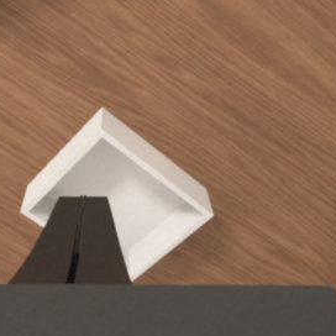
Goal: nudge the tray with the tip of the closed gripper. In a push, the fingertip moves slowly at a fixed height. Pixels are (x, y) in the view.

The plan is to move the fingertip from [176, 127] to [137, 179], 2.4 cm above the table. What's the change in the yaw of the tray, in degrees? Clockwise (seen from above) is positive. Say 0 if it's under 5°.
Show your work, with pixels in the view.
In the view, it goes mostly down.
The center of mass is at [116, 195]. Projected to the push's height, it's at [116, 206].
The push's line passes through the center of mass.
Pushing down, through the center of mass, slides it with almost no turn.
Answer: 0
